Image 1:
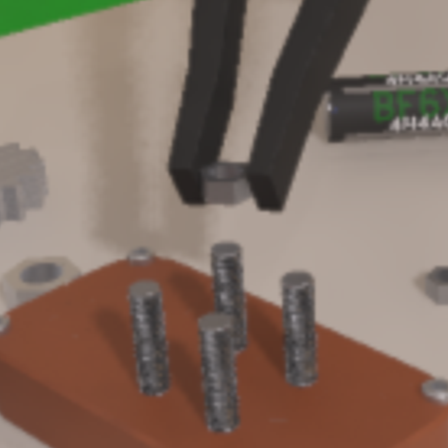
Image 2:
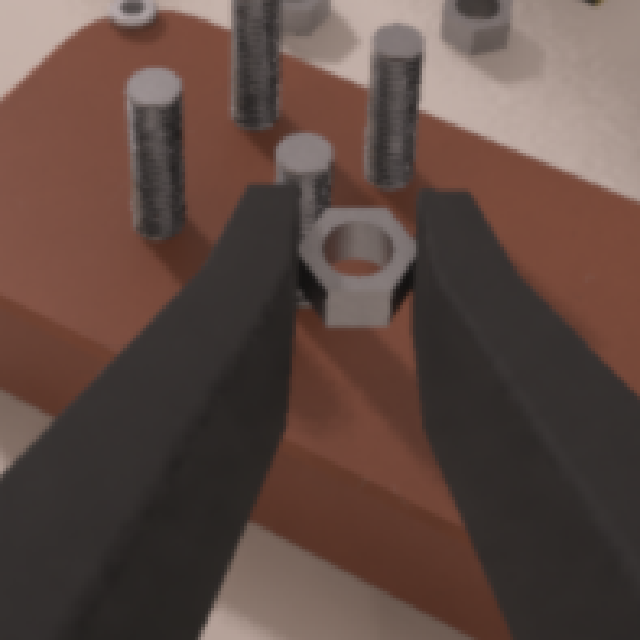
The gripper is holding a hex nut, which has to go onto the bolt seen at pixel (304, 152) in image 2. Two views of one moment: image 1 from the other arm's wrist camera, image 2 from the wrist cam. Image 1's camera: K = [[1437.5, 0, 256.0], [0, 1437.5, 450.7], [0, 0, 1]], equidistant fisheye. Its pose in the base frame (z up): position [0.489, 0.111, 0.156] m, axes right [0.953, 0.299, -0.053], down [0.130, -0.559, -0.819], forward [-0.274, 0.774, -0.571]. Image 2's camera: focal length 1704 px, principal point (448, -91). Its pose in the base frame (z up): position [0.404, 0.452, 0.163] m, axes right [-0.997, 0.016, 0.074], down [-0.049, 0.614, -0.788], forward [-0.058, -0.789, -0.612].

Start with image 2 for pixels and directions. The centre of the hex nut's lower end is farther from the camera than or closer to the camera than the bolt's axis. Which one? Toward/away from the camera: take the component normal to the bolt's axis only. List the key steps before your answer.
Image 2: leading end at (355, 285), bolt at (304, 152)
Image 1: leading end at (228, 195), bolt at (225, 248)
Let g be the gap along the axis, d the offset away from image 2's camera, and s the offset to the right in image 2
s ≈ 5.5 mm
In image 2 it looks -12.0 mm out along the axis: 0.69 g + 0.72 d - 0.02 s = -12.0
In image 1 it looks 10.2 mm out along the axis: 0.89 g - 0.42 d + 0.15 s = 10.2
Solving: g = 1.9 mm, d = -18.3 mm
=> Closer
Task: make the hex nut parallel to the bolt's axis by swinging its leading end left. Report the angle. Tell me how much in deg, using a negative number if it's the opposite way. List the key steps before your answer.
Leading end at (355, 285)
10 mm back along its center line: (360, 211)
If it were straight, that would be at (360, 211)
The difference has a component of 0.0 px right
At about 11.37 px/mm, that's 0.0 / 11.37 = 0.0 mm
Its back end leans asin(0.0 / 10) = 0° that way
=> 0
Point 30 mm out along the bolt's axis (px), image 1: (215, 95)
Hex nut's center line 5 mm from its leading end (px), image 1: (226, 171)
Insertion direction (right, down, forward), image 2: [-0.07, 0.79, 0.61]
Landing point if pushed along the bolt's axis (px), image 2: (354, 298)
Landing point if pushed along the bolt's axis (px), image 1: (228, 204)
